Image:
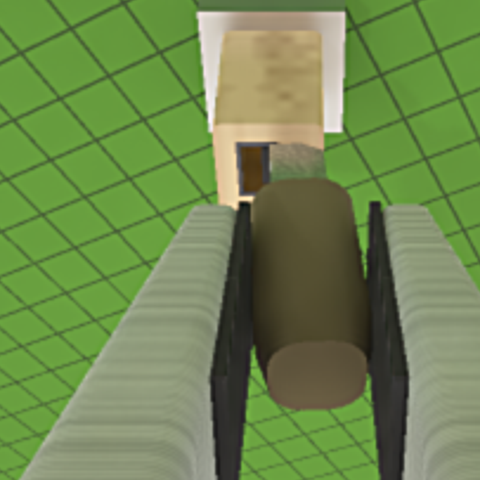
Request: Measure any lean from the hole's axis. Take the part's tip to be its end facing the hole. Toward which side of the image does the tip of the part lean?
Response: Left
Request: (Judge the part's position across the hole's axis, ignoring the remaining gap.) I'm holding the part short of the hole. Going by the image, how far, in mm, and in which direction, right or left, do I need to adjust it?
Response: 4 mm, left
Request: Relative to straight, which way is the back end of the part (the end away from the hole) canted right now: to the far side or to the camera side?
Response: Camera side
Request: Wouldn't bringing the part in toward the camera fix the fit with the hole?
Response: No
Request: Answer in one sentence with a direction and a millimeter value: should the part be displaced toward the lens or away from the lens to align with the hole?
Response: It should be displaced 1 mm away from the lens.
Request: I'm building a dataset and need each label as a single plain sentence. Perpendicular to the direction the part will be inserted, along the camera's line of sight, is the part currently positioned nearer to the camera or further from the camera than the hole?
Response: It is positioned nearer to the camera.
